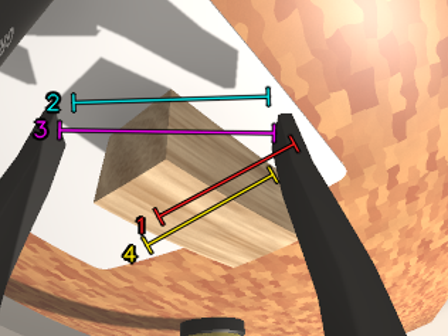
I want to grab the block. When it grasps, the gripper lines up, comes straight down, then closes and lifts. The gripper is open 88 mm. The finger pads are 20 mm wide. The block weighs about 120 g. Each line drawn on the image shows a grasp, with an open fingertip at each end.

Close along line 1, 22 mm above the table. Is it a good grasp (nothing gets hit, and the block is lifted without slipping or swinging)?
Yes.
